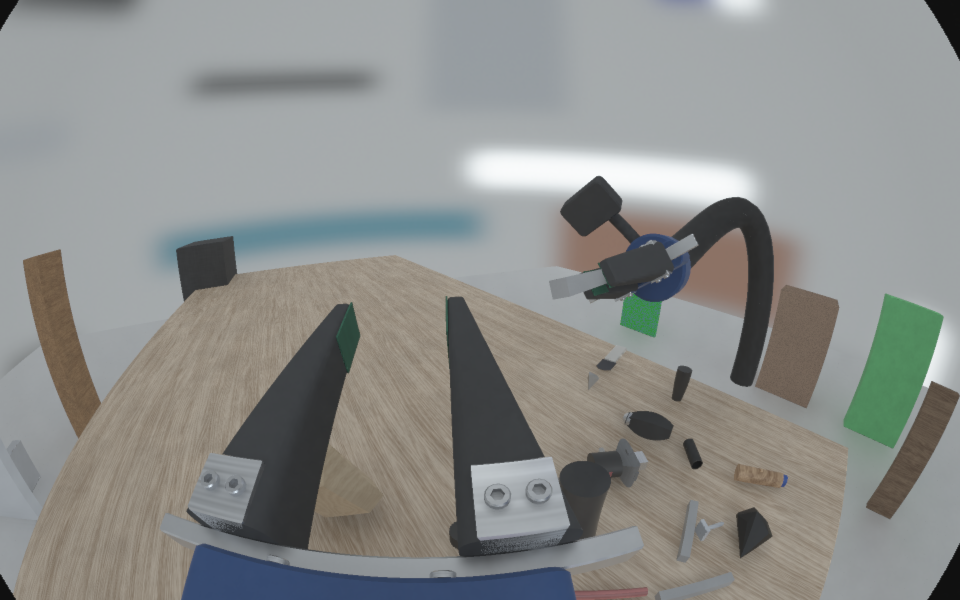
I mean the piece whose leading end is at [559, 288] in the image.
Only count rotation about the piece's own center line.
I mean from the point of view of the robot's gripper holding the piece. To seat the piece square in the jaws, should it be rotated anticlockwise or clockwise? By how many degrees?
Clockwise, 16 deg

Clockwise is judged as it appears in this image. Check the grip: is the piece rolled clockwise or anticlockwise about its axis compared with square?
Clockwise

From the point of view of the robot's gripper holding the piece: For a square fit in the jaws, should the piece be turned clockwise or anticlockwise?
Clockwise

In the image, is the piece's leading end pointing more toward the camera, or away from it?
Toward

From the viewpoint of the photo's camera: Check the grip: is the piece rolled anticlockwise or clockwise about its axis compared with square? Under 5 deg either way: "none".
Clockwise
